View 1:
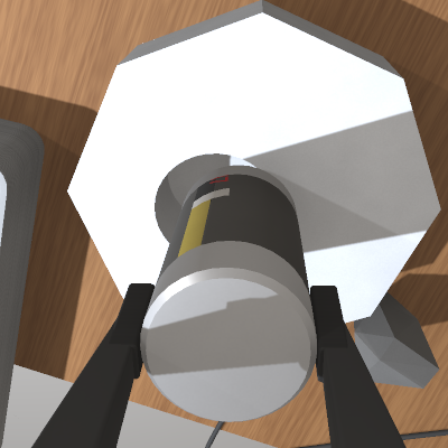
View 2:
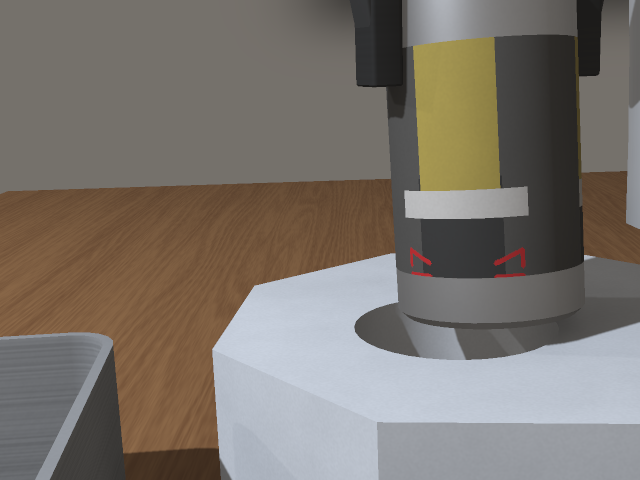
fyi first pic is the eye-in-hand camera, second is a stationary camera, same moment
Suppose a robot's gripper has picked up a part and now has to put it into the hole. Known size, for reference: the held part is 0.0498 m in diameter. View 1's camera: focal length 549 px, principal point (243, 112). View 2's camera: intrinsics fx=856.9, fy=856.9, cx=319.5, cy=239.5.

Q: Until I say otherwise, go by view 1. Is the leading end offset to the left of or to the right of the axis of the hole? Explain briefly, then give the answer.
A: Leading end at (239, 218), hole at (216, 210)
Gap along the axis ≈ 3.4 mm
Pushed straight in, it lands at (239, 214)
Its miss has a component of 23.2 px to the right
Scale that way ≈ 2.28 px/mm
Offset = 23.2 / 2.28 = 10.2 mm
Final answer: right

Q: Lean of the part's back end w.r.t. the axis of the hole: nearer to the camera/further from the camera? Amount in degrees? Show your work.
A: If it were straight, the part would be seen about 30° from end-on
It's seen about 25° from end-on
Its back end leans 30 - 25 = 5° nearer to the camera, so its leading end points further from the camera
Final answer: nearer, 5°

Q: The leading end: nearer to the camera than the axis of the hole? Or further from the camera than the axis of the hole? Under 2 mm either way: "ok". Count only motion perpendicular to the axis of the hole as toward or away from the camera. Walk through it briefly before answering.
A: View 1: leading end at (239, 218), hole at (216, 210)
View 2: leading end at (490, 309), hole at (454, 325)
Let g be the gap along the axis, d the offset away from view 1's camera, and s the offset to the right in view 1
s ≈ 10.2 mm
In view 1 it looks 1.6 mm out along the axis: 0.49 g + 0.87 d - 0.04 s = 1.6
In view 2 it looks 4.3 mm out along the axis: 0.95 g - 0.29 d + 0.11 s = 4.3
Solving: g = 3.5 mm, d = 0.4 mm
Final answer: ok
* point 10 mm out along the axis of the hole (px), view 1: (214, 222)
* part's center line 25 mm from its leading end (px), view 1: (236, 245)
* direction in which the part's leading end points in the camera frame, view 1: [0.03, -0.24, 0.97]
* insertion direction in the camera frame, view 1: [0.03, -0.32, 0.95]
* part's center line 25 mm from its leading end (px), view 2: (486, 218)
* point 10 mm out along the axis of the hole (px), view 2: (454, 289)
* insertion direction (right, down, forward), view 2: [0.04, 0.98, 0.21]
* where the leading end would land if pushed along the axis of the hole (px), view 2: (490, 321)
